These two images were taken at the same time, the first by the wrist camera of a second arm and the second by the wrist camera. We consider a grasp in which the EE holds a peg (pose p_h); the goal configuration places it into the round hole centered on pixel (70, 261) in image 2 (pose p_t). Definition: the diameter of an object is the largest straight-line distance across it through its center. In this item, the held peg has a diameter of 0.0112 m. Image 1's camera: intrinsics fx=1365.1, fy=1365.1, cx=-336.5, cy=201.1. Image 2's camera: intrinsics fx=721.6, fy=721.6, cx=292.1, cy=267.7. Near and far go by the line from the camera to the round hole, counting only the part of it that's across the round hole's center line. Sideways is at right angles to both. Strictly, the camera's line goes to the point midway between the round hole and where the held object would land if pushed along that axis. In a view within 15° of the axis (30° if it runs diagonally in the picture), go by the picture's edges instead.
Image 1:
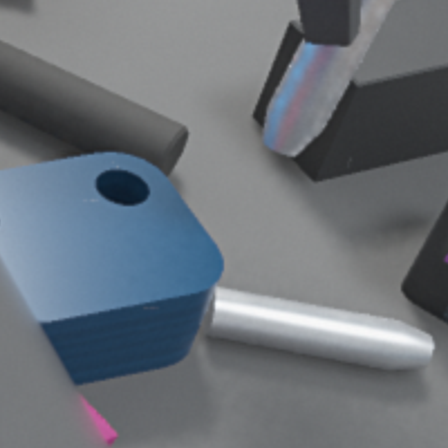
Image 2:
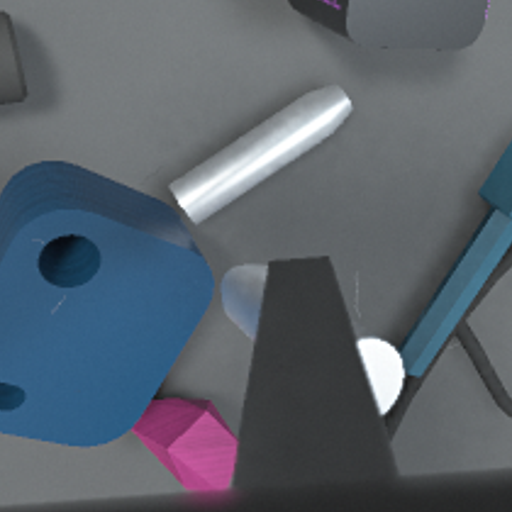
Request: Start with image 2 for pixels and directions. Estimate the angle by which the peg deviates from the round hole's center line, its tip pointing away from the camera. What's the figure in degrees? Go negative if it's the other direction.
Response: 15
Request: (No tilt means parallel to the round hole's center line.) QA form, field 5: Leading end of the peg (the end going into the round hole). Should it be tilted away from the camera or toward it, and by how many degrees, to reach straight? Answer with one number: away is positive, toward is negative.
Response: -15°
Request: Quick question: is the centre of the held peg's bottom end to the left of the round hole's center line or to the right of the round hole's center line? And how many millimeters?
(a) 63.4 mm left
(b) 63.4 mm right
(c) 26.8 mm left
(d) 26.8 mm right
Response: d
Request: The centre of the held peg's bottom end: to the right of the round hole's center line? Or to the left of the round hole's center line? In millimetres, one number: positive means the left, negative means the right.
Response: -26.8
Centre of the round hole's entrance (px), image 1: (122, 187)
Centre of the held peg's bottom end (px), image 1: (280, 145)
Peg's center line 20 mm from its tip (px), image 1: (326, 60)
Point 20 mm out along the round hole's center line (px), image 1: (144, 119)
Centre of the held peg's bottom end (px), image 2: (240, 285)
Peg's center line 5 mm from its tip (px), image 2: (250, 293)
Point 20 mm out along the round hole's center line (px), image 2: (85, 316)
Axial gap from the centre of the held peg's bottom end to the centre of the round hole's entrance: 26.2 mm
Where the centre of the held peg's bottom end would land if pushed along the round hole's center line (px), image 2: (199, 220)
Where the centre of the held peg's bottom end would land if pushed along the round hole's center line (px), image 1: (242, 235)
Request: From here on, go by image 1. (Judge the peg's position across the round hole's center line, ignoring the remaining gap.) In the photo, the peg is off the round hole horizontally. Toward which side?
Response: The right side
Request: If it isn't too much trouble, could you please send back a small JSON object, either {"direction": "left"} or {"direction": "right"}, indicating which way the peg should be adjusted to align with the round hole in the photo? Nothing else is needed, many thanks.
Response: {"direction": "left"}
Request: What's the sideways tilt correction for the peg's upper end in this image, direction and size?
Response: Left, 6°
